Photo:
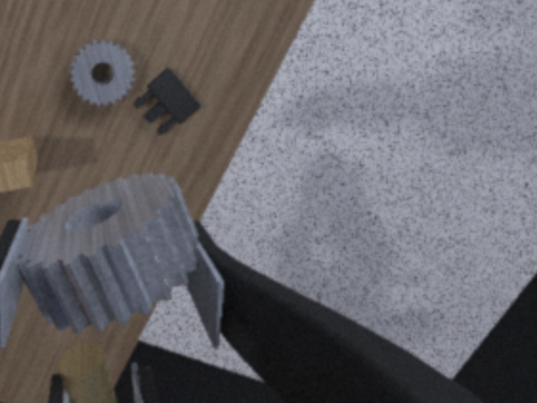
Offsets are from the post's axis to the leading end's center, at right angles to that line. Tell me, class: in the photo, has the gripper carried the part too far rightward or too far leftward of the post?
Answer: It has carried it too far rightward.
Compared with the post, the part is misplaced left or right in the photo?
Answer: Right
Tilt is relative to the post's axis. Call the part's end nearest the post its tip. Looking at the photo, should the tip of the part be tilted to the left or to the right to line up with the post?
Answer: To the left.
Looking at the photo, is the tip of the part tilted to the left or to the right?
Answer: To the right.
